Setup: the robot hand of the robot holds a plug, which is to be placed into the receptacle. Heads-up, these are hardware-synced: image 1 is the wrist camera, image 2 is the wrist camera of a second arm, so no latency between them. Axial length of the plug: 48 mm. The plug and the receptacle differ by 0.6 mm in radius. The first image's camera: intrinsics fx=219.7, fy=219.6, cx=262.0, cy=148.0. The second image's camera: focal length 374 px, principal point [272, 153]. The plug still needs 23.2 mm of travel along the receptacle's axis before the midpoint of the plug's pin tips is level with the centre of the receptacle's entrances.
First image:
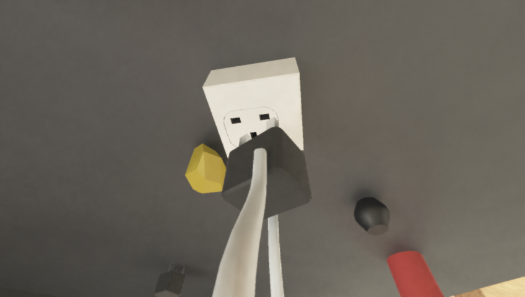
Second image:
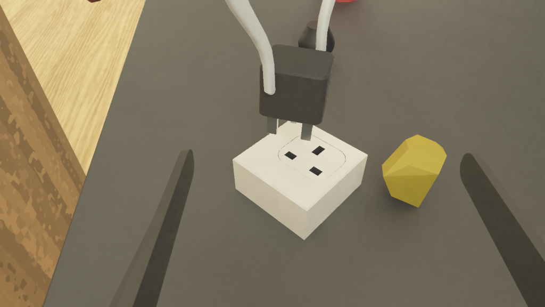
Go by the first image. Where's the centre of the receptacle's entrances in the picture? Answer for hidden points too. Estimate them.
[252, 129]
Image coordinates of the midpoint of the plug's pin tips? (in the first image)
[267, 138]
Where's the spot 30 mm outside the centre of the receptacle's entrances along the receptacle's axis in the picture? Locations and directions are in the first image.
[250, 154]
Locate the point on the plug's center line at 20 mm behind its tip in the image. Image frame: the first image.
[266, 159]
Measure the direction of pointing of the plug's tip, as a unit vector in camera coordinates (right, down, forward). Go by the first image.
[0.02, -0.68, 0.73]
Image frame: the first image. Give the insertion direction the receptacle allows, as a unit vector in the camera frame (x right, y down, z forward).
[0.02, -0.65, 0.76]
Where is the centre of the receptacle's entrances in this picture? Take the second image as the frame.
[311, 155]
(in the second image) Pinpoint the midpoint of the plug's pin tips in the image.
[292, 126]
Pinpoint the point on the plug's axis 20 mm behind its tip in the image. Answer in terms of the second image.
[294, 101]
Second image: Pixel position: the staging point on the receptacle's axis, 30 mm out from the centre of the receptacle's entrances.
[314, 121]
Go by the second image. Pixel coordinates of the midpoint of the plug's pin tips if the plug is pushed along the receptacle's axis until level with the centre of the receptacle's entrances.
[291, 152]
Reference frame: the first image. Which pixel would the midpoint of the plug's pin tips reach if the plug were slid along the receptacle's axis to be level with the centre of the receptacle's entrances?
[267, 119]
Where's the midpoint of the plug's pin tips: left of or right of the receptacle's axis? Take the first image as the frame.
right
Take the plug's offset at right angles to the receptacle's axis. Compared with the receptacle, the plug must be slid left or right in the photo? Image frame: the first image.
Left
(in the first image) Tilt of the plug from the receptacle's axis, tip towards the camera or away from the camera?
towards
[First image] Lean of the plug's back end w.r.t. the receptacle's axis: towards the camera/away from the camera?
away
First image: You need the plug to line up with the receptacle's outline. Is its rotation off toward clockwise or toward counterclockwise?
It's off toward counterclockwise.
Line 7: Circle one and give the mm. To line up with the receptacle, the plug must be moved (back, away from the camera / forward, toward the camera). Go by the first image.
Back, away from the camera, 10 mm
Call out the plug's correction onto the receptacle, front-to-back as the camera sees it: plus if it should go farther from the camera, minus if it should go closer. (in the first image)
+10 mm
